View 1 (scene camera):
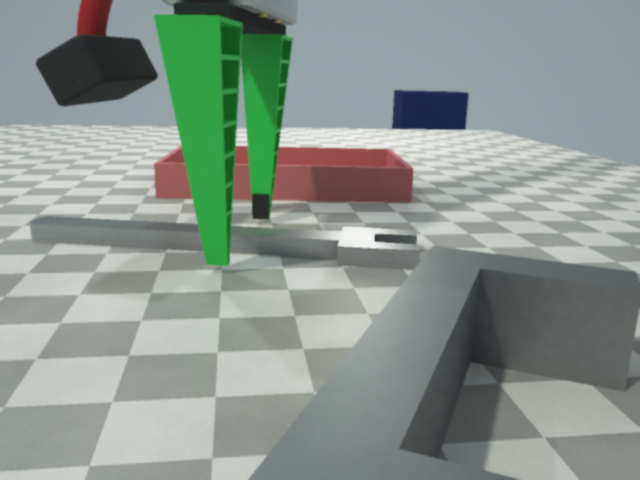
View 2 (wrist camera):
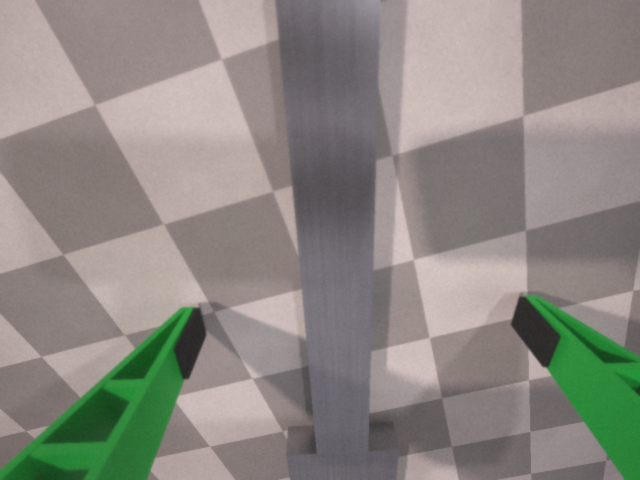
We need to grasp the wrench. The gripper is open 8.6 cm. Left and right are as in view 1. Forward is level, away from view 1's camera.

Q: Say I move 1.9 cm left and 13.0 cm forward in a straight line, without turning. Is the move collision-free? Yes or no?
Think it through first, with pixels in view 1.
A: Path of the gripper's tip: [242, 238] to [239, 190]
Height above the table: 0.4 cm to 0.4 cm
After 3.0 cm, a finger hits the wrench at [211, 233].
Answer: No
